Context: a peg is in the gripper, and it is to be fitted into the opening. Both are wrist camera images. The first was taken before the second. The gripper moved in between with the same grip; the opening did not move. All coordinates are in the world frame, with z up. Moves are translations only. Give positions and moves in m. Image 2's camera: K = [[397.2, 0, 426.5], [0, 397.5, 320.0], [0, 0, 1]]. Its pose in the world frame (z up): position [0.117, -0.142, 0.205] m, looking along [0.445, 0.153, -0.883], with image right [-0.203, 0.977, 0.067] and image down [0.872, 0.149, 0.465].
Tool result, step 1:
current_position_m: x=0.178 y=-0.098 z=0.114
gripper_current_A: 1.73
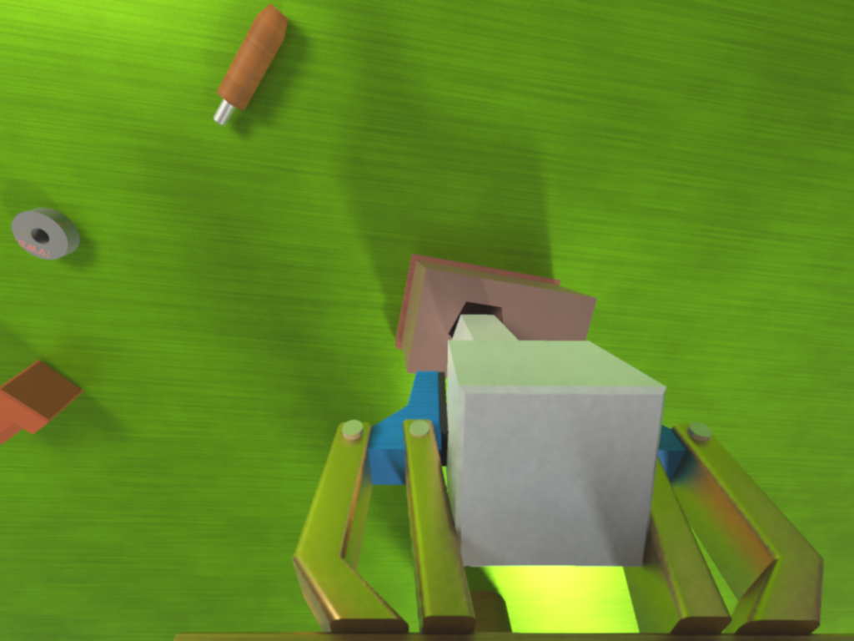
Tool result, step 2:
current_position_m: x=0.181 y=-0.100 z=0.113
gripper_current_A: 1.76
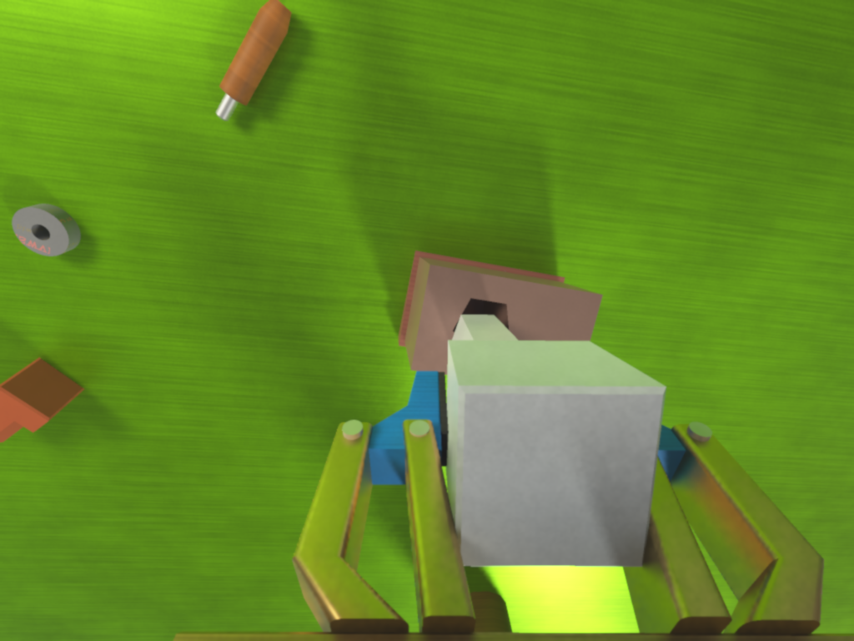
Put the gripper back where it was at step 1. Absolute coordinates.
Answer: x=0.178 y=-0.098 z=0.114
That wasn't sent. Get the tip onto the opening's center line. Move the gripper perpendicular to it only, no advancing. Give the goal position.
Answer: x=0.176 y=-0.098 z=0.112
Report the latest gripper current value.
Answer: 1.76 A
